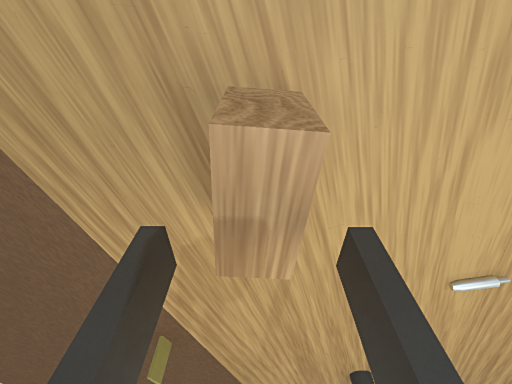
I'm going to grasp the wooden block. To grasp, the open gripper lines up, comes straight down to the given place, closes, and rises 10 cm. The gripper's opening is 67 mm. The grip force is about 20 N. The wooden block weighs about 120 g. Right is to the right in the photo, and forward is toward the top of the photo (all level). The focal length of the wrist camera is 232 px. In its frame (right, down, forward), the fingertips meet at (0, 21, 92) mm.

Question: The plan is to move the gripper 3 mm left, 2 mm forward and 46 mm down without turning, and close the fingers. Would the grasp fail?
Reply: No

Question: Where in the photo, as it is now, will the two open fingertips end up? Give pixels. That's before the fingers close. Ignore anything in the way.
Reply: (191, 179) and (312, 179)

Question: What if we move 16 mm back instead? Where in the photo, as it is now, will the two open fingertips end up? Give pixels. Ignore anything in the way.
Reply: (179, 270) and (333, 271)

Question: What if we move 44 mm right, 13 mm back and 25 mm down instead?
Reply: (276, 226) and (405, 226)
